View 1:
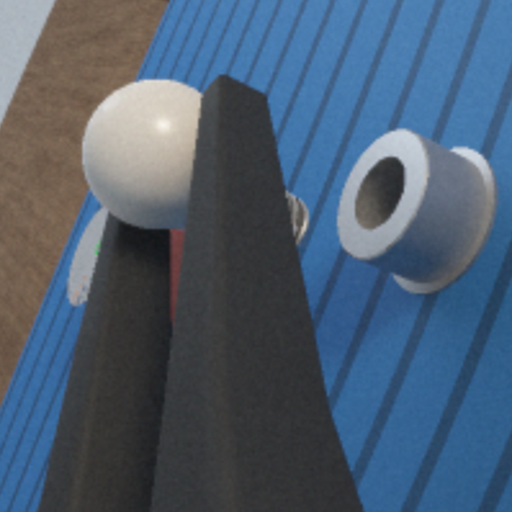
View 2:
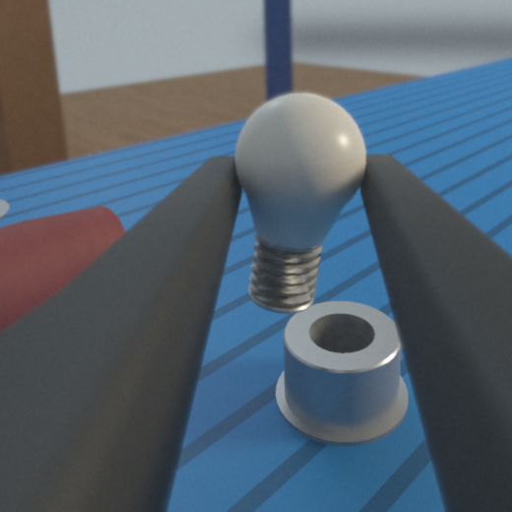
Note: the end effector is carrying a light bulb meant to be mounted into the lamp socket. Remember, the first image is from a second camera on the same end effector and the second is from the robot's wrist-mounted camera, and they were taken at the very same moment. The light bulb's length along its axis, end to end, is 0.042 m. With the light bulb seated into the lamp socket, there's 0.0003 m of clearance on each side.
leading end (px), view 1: (284, 233)
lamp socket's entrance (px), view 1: (379, 192)
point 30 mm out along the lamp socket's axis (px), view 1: (245, 131)
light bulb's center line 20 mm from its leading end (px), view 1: (201, 181)
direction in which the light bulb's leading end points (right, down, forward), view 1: [0.73, 0.53, 0.43]
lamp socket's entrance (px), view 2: (341, 332)
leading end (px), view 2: (280, 297)
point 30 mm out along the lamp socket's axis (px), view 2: (342, 205)
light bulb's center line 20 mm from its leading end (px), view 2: (293, 205)
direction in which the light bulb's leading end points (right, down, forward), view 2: [-0.14, 0.97, 0.20]
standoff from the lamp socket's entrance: 12.7 mm
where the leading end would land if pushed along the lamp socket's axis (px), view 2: (282, 351)
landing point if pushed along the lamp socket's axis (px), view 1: (338, 256)
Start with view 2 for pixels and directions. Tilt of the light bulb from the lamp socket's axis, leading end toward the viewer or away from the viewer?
toward
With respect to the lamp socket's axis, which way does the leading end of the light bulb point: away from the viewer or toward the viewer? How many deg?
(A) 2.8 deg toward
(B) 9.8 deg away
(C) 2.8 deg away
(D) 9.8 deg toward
A
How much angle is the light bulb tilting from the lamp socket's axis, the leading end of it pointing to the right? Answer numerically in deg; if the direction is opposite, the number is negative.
-8.5
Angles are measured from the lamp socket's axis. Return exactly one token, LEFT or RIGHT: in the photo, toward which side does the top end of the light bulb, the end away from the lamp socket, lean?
RIGHT
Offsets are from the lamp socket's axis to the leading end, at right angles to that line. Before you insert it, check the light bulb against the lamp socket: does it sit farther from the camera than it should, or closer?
Closer
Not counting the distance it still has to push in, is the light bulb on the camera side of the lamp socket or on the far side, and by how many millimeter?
On the camera side, 6.6 mm.
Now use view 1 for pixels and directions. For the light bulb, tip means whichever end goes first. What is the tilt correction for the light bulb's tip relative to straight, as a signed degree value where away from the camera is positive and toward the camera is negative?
-3.9°
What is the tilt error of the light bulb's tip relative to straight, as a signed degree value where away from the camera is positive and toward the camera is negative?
+3.9°
